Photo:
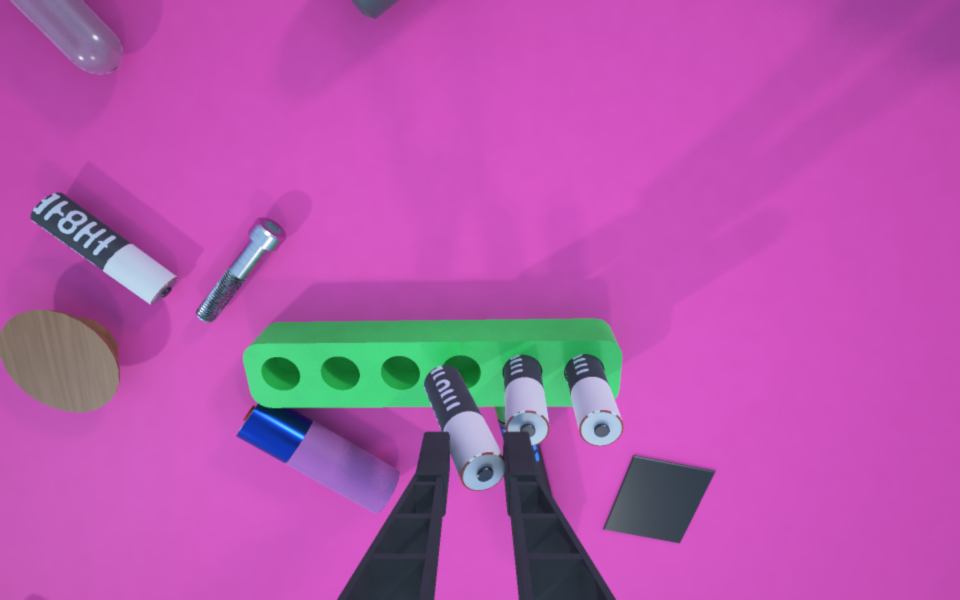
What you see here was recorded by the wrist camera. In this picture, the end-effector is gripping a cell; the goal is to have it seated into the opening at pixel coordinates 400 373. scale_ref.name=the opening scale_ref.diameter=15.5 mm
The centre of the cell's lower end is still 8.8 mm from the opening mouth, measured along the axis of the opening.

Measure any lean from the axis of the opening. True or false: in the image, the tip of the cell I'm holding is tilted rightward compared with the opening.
False

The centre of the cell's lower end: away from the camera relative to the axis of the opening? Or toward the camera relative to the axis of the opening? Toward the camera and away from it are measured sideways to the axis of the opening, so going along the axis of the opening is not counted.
Toward

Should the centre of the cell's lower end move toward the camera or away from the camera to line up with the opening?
Away

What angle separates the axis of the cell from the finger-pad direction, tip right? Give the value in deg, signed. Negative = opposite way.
-17

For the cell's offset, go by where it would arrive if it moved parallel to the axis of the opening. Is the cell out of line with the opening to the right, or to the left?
right

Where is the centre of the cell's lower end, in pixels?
x=442, y=381

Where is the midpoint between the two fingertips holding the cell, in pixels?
x=476, y=450

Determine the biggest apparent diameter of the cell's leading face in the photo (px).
39 px

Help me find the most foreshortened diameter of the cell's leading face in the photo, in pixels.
31 px

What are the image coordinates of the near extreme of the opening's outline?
x=404, y=356

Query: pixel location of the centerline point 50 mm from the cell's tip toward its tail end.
x=484, y=472

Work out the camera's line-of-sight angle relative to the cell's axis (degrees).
35 deg

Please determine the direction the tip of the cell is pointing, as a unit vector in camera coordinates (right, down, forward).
[-0.30, -0.40, 0.87]

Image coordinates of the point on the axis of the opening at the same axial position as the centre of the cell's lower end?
x=396, y=385

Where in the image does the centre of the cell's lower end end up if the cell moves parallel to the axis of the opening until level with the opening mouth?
x=444, y=369
